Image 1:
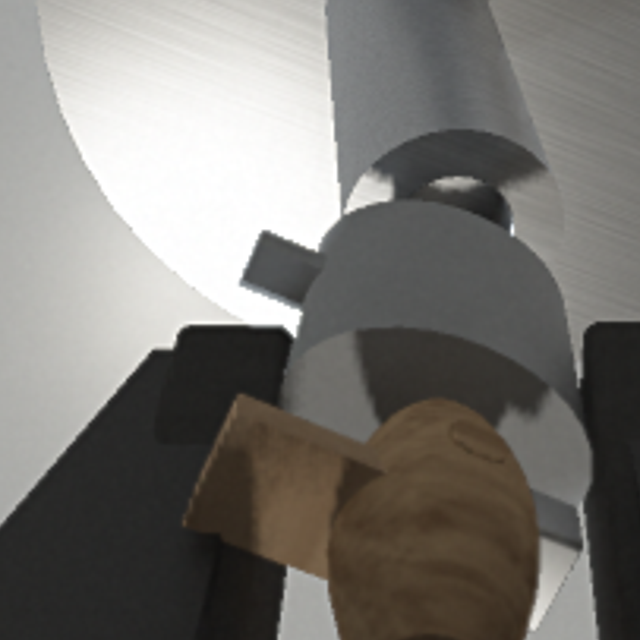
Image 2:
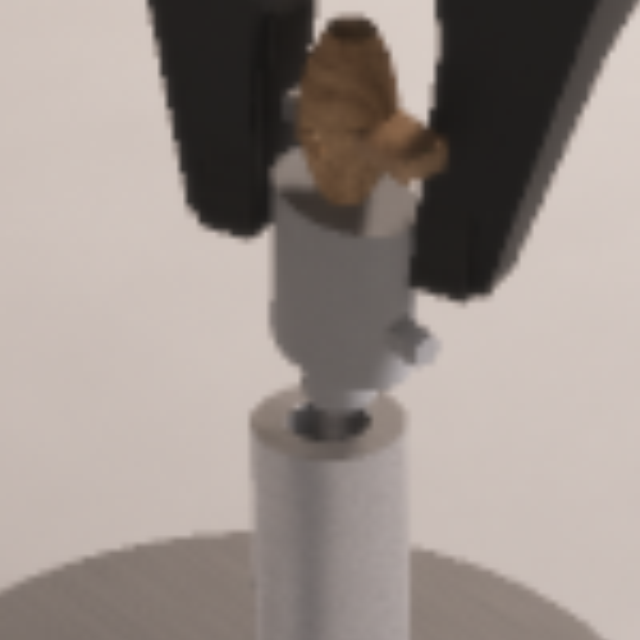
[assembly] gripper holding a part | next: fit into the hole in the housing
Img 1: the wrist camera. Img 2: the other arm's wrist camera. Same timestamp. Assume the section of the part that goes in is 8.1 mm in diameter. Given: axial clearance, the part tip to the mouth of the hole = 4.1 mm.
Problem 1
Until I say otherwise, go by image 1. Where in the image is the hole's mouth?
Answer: [454, 229]
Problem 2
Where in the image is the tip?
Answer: [442, 256]
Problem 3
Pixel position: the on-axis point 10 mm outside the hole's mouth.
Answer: [470, 301]
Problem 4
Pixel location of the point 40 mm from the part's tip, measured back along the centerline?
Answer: [433, 595]
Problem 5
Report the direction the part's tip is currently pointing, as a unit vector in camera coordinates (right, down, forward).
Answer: [-0.03, -0.31, 0.95]
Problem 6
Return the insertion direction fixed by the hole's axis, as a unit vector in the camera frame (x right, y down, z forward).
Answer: [-0.14, -0.45, 0.88]
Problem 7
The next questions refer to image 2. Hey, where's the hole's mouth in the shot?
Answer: [328, 420]
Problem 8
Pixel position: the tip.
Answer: [339, 389]
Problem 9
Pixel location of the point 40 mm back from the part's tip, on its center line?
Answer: [349, 78]
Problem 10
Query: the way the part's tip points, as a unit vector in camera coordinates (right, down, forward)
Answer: [-0.02, 0.89, 0.46]
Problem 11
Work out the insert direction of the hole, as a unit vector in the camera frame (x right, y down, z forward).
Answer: [0.02, 0.96, 0.29]
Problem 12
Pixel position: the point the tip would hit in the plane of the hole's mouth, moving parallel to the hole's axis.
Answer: [340, 423]
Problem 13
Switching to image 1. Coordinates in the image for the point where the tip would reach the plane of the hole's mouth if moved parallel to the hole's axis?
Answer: [436, 229]
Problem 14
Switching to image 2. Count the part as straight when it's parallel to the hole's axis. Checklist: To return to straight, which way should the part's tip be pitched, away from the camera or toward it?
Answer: The tip should be pitched 10.8° toward the camera.
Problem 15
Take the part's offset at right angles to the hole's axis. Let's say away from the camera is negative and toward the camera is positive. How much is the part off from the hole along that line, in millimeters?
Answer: +0.7 mm
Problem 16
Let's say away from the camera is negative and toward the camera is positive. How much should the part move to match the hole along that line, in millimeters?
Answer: -0.7 mm
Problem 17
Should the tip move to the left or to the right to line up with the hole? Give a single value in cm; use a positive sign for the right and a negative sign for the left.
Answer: -0.12
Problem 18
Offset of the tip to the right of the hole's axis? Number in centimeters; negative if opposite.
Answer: +0.12
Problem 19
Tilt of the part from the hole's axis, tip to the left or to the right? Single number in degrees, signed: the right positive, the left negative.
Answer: -2.2
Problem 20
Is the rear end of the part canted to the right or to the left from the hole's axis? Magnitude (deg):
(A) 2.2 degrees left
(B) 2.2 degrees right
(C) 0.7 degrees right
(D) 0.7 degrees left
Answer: B
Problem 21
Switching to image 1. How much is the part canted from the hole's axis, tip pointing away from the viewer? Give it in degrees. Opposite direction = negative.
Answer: +9.9
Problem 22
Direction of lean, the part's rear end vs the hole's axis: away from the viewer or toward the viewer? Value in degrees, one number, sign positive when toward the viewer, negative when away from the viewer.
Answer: +9.9
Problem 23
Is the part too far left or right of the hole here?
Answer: left
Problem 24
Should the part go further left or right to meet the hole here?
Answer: right
